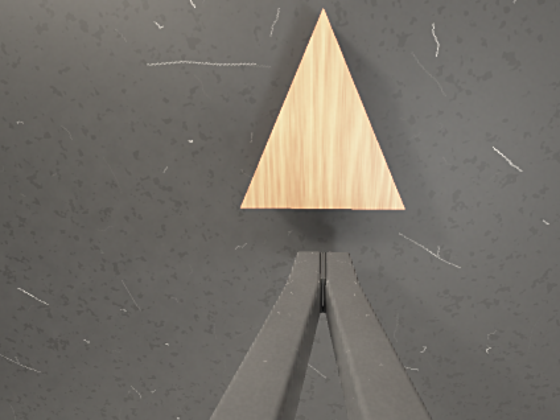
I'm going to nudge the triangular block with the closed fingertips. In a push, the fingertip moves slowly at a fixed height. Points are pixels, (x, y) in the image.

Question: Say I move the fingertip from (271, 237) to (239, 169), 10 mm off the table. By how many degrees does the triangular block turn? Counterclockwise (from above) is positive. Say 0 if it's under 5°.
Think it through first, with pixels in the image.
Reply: In the image, it goes mostly up.
The center of mass is at (322, 143).
The push's line passes left of the center of mass.
Pushing up, left of the center of mass, turns it clockwise.
Answer: -29
